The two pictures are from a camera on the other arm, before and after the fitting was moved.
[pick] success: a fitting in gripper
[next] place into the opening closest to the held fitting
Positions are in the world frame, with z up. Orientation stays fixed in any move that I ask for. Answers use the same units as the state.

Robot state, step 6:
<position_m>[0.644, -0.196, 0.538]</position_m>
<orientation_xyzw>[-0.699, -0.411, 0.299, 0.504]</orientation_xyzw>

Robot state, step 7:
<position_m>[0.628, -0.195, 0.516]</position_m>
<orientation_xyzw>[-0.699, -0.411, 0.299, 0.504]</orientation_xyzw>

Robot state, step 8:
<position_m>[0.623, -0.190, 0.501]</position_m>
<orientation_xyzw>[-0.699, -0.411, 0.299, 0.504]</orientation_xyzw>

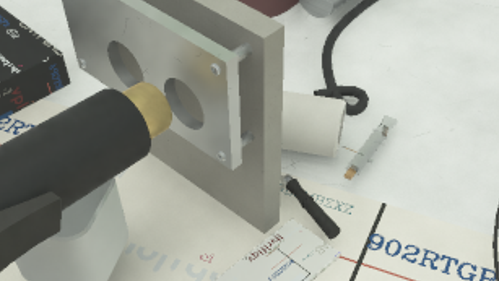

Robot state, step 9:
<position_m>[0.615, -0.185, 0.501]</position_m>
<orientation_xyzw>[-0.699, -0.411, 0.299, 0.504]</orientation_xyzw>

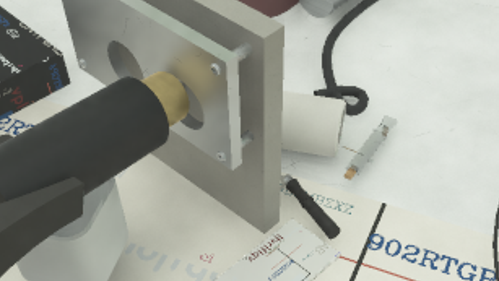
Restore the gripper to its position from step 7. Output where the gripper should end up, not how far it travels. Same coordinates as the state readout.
[0.628, -0.195, 0.516]
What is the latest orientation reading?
[-0.699, -0.411, 0.299, 0.504]
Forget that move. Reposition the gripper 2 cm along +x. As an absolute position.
[0.635, -0.185, 0.501]
